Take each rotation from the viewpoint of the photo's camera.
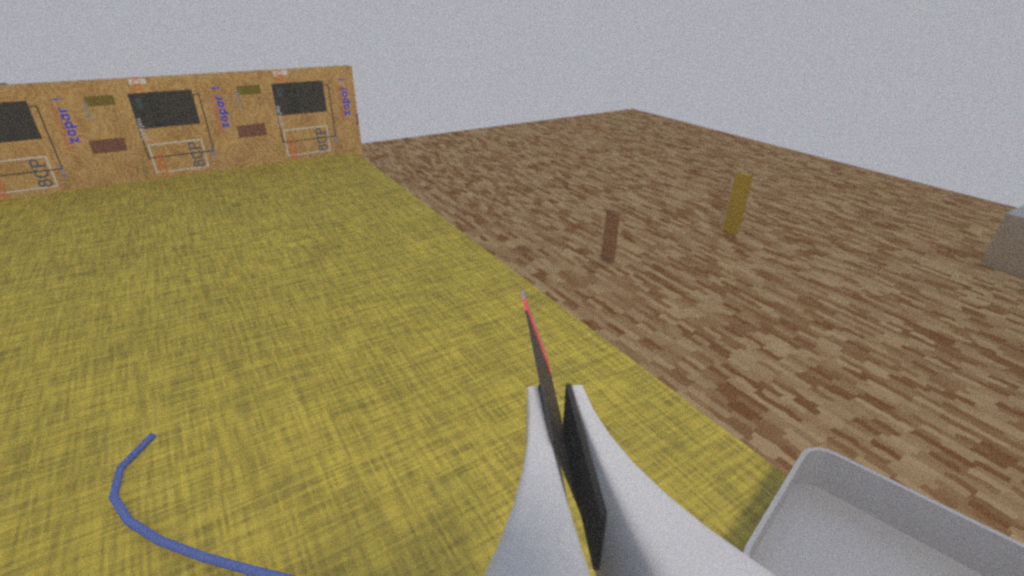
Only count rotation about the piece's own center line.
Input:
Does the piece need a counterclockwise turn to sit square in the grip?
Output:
no

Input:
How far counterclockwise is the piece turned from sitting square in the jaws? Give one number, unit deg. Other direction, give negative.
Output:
19.2
